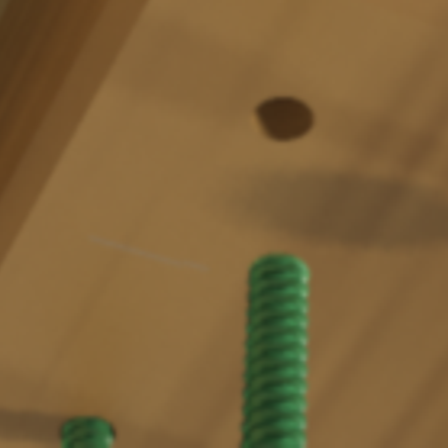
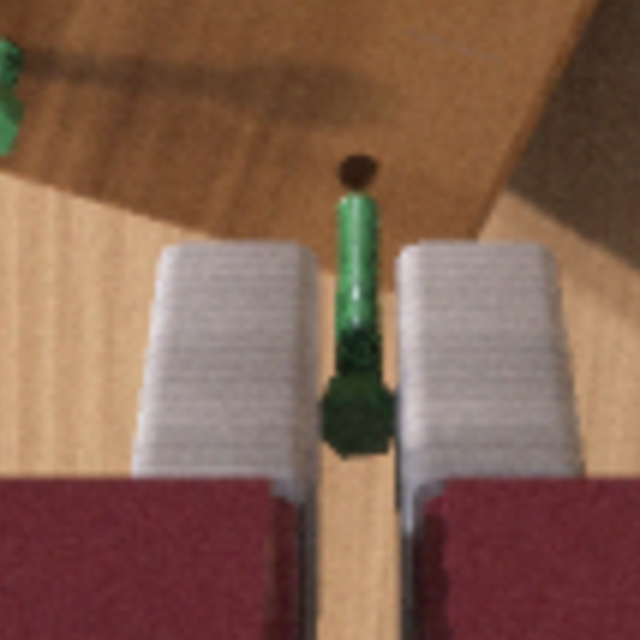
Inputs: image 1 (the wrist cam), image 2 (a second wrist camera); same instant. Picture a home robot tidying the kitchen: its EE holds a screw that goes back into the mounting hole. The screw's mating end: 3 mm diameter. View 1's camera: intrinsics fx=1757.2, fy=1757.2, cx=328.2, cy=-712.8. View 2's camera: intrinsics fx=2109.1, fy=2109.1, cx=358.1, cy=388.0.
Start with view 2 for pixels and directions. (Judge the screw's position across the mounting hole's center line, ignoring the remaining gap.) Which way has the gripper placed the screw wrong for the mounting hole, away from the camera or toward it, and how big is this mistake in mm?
Toward the camera, 2 mm.

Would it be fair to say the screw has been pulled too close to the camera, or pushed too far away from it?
pulled

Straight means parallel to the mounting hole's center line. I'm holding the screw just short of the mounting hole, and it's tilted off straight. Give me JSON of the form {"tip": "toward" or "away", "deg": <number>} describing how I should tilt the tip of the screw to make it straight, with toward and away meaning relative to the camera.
{"tip": "toward", "deg": 2}

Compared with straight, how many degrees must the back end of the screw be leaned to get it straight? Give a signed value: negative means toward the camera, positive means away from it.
+2°
